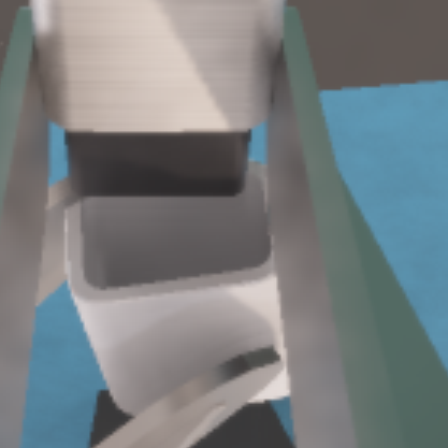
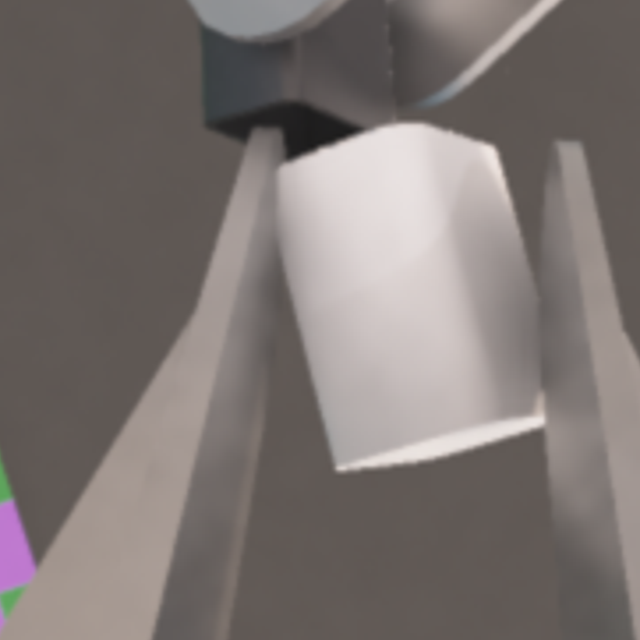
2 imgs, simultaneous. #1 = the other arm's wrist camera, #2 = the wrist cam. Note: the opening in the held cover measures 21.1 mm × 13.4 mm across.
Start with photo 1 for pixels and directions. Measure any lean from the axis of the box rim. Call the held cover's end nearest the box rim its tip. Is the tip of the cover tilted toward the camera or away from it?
away
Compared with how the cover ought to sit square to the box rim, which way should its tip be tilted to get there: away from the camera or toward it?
Toward it
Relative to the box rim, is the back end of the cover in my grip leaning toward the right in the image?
Yes
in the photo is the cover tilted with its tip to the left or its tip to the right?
left
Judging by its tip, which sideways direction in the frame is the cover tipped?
Left
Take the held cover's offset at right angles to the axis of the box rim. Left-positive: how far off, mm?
-2.0 mm
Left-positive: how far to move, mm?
2.0 mm
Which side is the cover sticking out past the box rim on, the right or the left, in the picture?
right
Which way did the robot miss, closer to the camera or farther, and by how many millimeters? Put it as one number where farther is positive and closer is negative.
-7.9 mm
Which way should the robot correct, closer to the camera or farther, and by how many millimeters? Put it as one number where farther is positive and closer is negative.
+7.9 mm
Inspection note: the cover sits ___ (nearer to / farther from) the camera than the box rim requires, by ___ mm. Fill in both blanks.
Nearer to, 7.9 mm
